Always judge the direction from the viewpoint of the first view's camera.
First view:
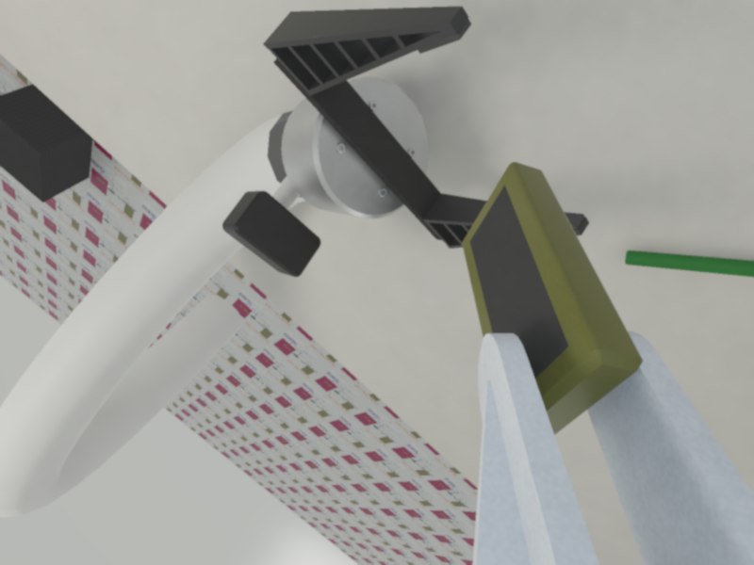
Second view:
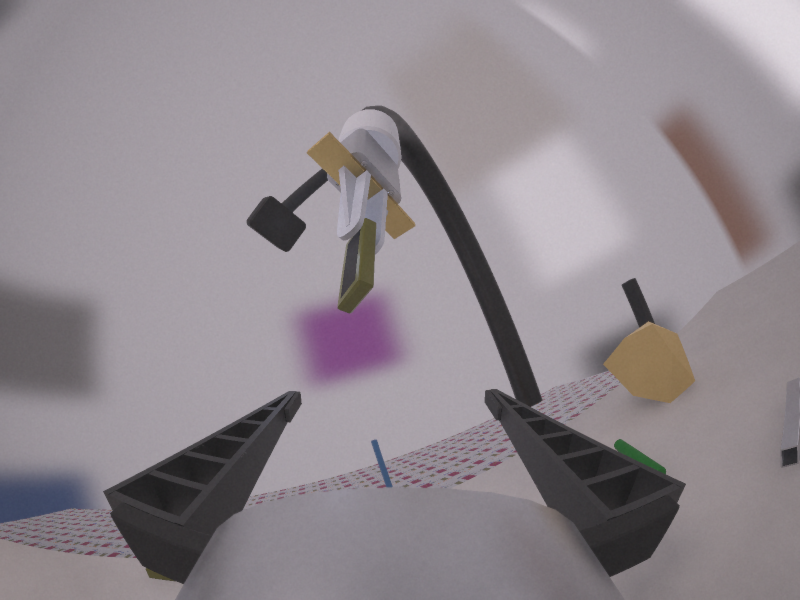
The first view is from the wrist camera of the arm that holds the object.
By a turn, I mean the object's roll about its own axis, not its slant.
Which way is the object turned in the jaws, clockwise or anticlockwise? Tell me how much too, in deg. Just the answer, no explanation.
Clockwise, 20°
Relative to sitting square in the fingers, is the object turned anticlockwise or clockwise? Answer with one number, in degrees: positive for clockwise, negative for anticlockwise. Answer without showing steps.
20
